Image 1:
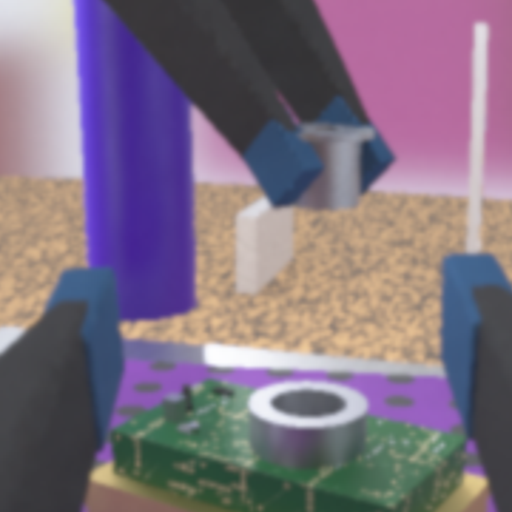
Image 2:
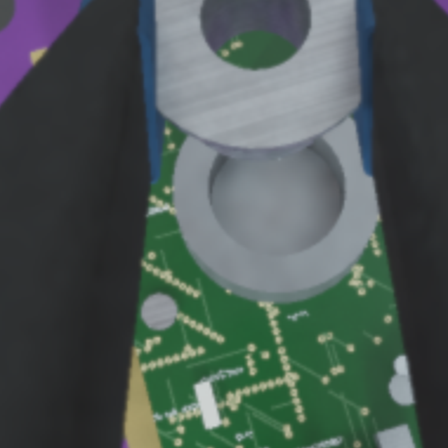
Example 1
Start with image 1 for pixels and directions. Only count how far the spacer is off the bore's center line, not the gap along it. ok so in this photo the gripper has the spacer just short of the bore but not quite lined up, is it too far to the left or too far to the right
too far to the right
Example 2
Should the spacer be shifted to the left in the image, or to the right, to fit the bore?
It should be shifted to the left.
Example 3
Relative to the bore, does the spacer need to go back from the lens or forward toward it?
Forward toward the lens, 2 mm.
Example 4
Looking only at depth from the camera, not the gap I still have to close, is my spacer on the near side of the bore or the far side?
It's on the far side.
